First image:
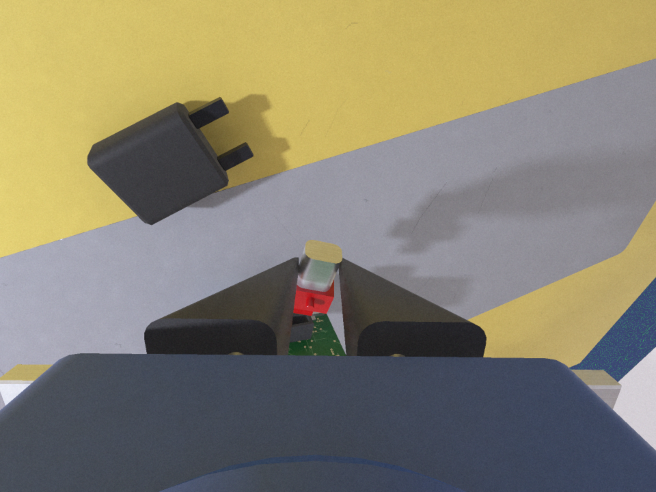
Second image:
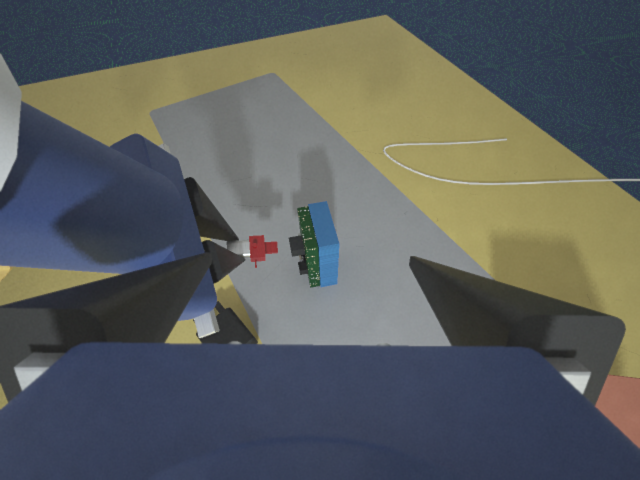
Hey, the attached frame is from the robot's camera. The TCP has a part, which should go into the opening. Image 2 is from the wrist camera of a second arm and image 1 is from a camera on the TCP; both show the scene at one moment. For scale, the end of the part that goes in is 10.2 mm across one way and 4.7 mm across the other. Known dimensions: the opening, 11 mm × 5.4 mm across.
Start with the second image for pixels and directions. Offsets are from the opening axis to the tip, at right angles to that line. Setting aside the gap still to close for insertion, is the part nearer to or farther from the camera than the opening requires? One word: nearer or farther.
nearer
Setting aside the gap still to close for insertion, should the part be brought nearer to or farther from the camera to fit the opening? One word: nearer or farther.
farther
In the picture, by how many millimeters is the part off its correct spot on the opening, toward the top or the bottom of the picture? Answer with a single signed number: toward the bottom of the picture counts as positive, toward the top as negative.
-2.0 mm
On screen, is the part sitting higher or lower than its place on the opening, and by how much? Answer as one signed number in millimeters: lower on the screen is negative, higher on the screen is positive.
+2.0 mm
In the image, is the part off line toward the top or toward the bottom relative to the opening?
Toward the top
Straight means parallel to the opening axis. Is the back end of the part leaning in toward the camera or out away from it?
toward
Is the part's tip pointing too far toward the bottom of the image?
Yes
